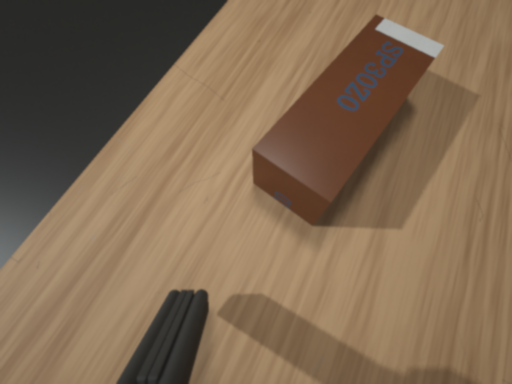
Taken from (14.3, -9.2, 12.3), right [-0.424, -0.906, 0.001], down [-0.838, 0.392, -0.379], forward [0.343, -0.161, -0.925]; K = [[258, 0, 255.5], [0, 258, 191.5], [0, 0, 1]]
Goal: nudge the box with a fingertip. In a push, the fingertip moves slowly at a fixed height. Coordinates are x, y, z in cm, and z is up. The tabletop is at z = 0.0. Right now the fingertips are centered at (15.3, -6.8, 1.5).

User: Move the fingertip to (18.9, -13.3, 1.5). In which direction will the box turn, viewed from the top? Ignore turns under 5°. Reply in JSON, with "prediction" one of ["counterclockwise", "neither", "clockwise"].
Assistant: {"prediction": "neither"}

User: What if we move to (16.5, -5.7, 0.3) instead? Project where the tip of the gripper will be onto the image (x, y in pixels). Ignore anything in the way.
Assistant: (163, 285)

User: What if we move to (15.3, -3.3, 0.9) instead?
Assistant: (107, 343)

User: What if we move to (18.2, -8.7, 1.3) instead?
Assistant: (210, 216)
